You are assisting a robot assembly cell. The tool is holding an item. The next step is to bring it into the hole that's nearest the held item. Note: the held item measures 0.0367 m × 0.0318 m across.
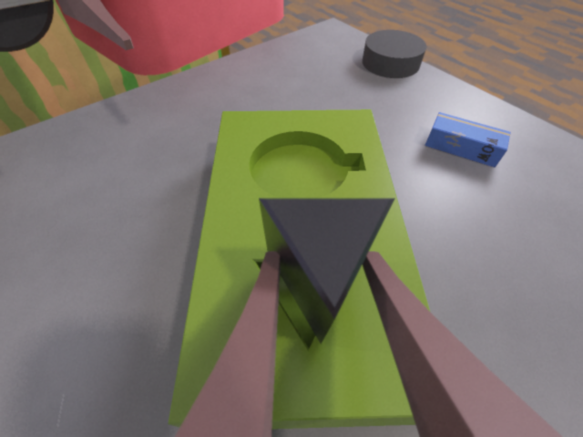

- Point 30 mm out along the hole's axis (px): x=309, y=241
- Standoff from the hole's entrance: 3 mm
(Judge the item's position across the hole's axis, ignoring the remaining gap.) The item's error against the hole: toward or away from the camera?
Away
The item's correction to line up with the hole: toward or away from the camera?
Toward
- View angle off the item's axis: 18.4 degrees
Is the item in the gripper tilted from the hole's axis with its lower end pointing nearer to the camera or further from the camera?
Further
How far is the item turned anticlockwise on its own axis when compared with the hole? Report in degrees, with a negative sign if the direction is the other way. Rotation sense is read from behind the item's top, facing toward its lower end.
-1.4
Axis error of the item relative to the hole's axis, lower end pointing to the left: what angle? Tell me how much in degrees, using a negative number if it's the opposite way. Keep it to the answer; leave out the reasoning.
1.0
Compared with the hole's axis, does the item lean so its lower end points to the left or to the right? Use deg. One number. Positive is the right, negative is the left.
-1.0
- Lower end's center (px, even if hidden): x=317, y=282
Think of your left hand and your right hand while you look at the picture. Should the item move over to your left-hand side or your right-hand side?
It should move over to the left-hand side.
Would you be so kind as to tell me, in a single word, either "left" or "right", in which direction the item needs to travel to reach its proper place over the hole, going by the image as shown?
left
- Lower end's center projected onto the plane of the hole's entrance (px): x=317, y=285
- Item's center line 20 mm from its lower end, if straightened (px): x=322, y=253
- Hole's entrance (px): x=305, y=285
